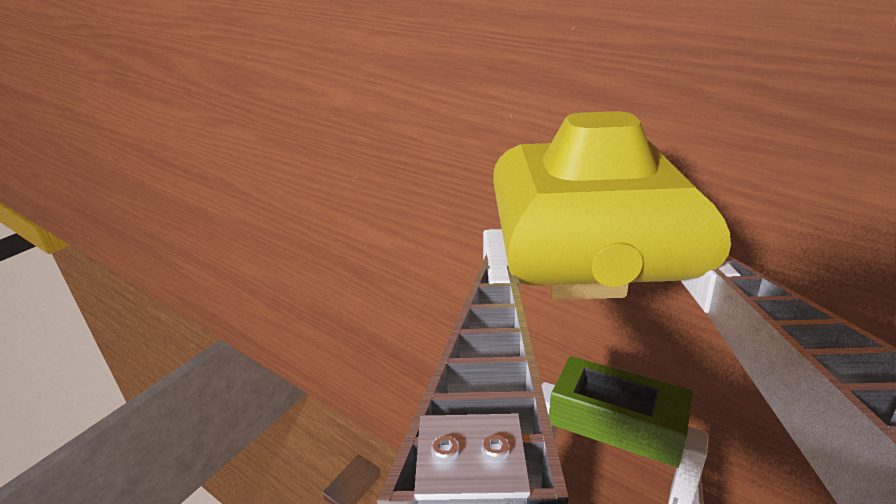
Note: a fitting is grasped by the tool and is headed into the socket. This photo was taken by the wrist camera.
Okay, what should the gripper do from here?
Tilt the fitting's back end 3° away from the camera, pivoting on its tip. Roll it 27° clockwise, as seen from its back end. Shift the fitting 15 mm right and 10 mm away from the camera. Then guide it straight in.
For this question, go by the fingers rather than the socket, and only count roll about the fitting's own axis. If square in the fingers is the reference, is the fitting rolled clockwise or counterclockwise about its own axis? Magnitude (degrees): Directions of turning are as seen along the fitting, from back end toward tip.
0°
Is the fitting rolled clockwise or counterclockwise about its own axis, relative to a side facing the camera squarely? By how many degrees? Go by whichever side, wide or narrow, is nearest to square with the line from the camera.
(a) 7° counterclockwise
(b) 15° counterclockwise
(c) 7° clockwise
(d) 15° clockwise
b
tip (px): (585, 289)
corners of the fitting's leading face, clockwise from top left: (548, 281), (615, 279), (624, 297), (553, 299)
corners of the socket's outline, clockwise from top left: (585, 368), (656, 389), (650, 415), (575, 391)
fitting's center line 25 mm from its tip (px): (591, 223)
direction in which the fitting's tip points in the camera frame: [0.04, 0.86, 0.50]
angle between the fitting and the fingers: 87°
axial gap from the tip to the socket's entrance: 48 mm
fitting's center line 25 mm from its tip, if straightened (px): (593, 221)
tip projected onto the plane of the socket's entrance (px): (572, 399)
